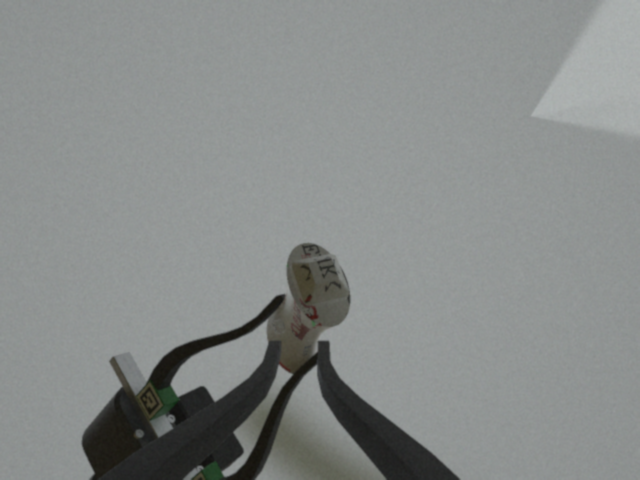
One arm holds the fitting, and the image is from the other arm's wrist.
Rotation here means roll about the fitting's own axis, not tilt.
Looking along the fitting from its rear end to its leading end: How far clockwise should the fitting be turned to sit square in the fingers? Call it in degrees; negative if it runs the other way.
18
